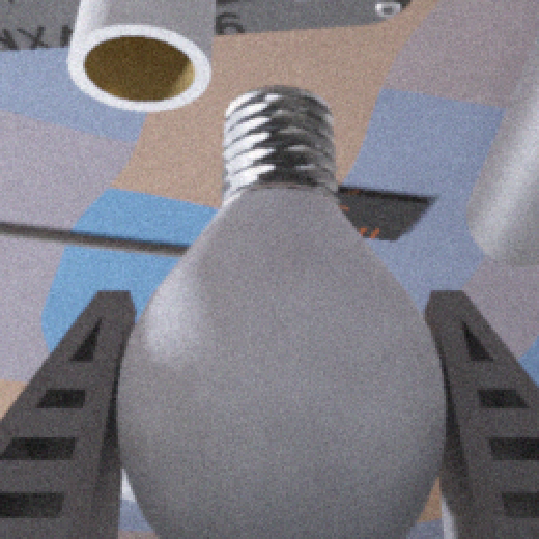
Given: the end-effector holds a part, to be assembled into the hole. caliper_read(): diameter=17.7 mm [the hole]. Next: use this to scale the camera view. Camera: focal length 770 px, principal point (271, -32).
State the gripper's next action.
Shift the part 22.1 mm left. Then guide it straight in.
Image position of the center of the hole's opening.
(139, 70)
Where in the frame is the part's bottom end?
(278, 114)
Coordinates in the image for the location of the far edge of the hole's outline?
(141, 102)
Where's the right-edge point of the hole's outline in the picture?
(195, 74)
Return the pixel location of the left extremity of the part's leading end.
(229, 112)
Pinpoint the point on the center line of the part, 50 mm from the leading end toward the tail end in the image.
(281, 503)
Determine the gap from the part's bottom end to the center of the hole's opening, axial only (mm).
6.7 mm
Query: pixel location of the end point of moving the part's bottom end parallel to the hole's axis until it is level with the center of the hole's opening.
(278, 79)
